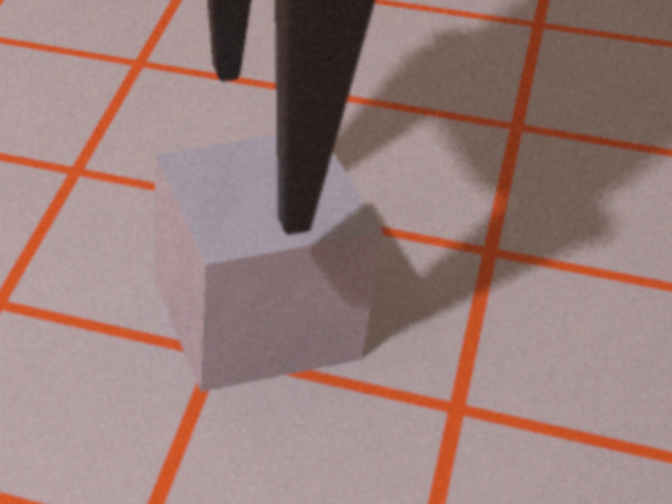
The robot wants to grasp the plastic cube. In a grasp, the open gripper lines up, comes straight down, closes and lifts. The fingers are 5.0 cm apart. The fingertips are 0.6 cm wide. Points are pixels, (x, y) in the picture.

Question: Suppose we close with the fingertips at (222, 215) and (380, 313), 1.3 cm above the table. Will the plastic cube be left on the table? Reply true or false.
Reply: true
